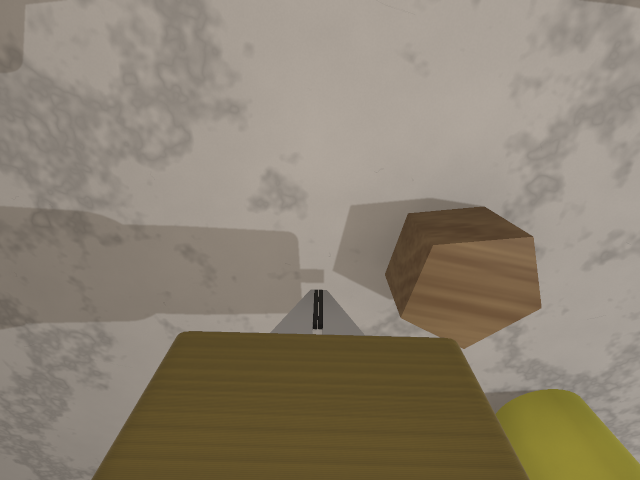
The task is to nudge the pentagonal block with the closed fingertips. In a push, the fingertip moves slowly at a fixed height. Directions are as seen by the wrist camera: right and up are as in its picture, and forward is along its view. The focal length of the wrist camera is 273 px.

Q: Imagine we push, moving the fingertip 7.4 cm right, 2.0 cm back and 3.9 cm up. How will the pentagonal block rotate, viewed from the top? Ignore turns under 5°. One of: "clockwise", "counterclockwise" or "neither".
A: clockwise
